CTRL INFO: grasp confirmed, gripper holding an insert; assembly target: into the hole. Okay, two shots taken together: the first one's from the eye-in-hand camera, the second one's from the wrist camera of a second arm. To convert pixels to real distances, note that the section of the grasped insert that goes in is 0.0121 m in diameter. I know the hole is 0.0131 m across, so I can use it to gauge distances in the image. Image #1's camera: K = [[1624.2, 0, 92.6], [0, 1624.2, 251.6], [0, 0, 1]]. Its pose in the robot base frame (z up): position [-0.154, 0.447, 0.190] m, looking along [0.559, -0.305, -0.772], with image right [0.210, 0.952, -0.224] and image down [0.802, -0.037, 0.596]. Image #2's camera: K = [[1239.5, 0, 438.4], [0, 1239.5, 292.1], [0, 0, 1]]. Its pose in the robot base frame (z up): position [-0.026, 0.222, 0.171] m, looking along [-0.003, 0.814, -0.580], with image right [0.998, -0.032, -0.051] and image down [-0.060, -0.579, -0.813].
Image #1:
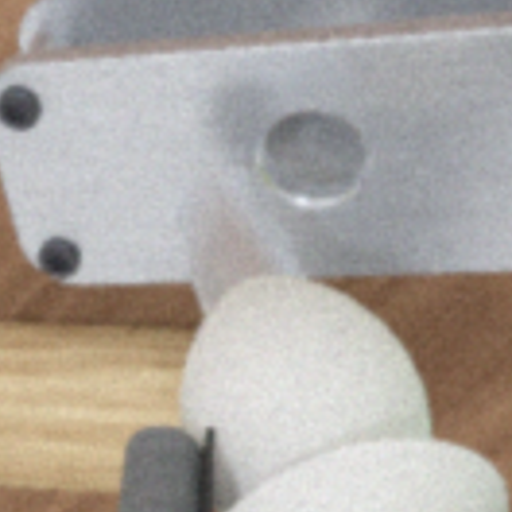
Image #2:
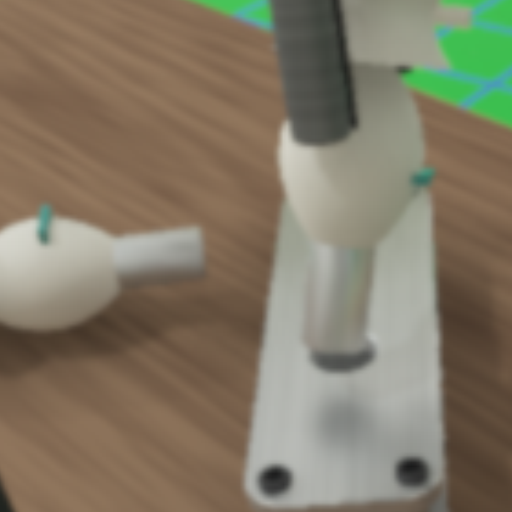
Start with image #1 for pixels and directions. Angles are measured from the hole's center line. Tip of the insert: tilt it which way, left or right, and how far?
25° to the right
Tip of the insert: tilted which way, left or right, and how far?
25° to the left
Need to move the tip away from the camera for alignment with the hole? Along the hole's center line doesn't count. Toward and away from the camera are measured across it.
no
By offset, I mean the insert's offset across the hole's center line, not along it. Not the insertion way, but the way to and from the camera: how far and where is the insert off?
3 mm too far from the camera
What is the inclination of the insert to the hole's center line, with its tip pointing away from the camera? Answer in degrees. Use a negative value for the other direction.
-2
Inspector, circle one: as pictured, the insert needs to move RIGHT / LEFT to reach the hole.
Right
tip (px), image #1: (218, 202)
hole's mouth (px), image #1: (312, 159)
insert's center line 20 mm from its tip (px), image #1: (263, 318)
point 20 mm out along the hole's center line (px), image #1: (291, 256)
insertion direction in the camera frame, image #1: [0.22, -0.60, 0.77]
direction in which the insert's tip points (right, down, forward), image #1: [-0.20, -0.67, 0.72]
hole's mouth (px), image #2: (343, 350)
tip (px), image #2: (333, 344)
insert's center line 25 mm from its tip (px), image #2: (346, 210)
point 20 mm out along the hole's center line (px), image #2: (332, 265)
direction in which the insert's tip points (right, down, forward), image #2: [-0.11, 0.97, 0.22]
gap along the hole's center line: 9 mm
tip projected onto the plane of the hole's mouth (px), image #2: (338, 383)
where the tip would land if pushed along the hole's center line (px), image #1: (231, 160)
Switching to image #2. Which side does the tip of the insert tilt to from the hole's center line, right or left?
left
